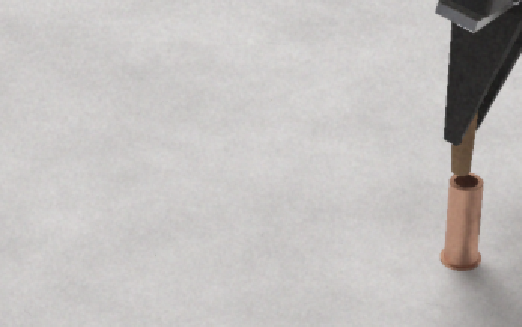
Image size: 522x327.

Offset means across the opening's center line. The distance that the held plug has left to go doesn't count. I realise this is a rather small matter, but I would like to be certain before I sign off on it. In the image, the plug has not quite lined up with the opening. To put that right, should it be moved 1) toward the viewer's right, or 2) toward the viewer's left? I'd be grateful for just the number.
1
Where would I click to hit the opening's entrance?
(466, 181)
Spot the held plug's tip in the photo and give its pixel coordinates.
(460, 171)
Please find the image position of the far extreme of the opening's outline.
(467, 174)
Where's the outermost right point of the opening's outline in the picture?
(478, 182)
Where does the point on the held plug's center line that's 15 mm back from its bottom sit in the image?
(462, 144)
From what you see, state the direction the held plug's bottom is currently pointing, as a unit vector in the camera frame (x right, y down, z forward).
[-0.07, 0.81, 0.58]
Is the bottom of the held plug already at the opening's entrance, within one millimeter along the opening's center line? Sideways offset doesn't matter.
No
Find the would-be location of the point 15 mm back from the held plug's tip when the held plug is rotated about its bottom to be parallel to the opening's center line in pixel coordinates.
(462, 144)
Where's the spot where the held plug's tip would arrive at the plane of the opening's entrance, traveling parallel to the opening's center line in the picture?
(460, 179)
